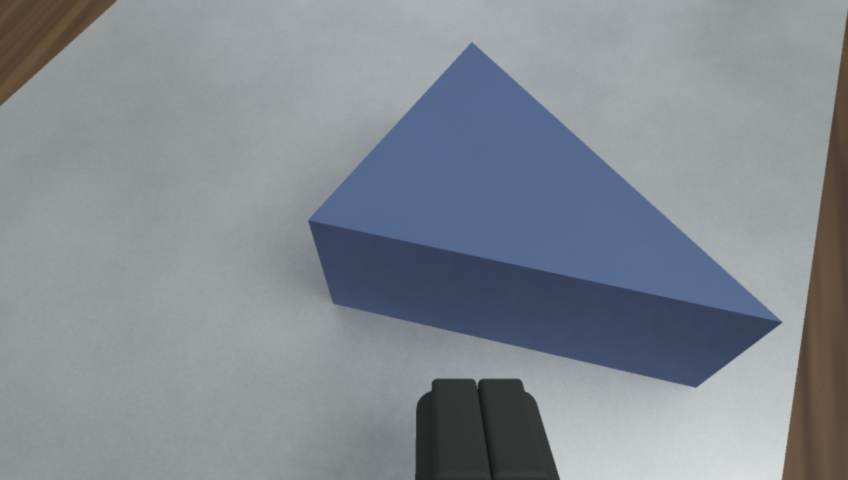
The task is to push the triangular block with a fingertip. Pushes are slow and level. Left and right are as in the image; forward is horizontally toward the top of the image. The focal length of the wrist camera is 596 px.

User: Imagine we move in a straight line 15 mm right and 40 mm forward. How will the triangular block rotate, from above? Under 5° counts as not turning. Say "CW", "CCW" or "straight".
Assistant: CCW

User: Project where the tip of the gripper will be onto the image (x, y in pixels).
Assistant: (534, 233)

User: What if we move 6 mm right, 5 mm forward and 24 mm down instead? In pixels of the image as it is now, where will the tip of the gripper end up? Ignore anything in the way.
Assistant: (494, 423)

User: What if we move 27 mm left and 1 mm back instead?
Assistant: (330, 427)
